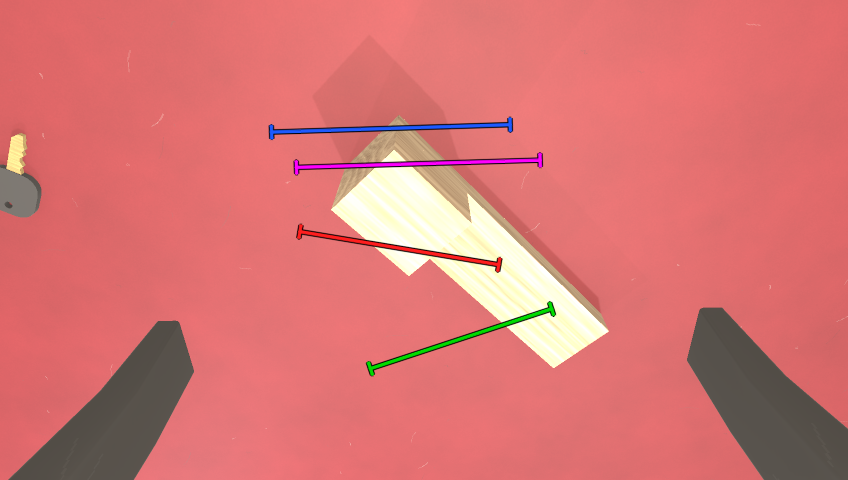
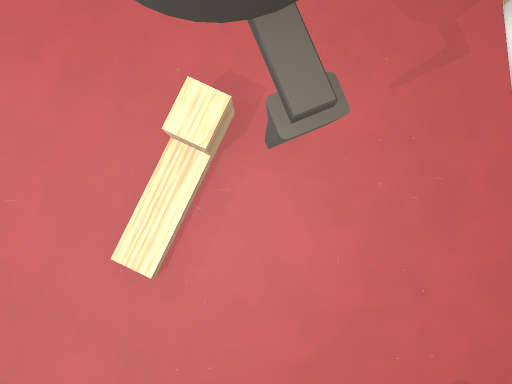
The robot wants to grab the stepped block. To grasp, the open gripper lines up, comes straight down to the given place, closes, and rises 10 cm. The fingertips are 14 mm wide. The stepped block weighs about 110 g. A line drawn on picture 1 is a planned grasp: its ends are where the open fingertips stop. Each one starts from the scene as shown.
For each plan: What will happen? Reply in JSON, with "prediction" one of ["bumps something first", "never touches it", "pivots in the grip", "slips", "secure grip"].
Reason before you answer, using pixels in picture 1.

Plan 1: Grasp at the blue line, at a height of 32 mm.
Open fingertips: [271, 132] and [510, 124]
Way in: clear.
The fingers overlap it by 18 mm from their tips.
They meet a corner or a slope.
That's too steep for friction to hold.
Answer: {"prediction": "slips"}

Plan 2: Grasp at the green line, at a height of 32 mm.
Open fingertips: [370, 368] and [551, 308]
Way in: clear.
Between the pads: nothing. They close 15 mm short of it.
Answer: {"prediction": "never touches it"}
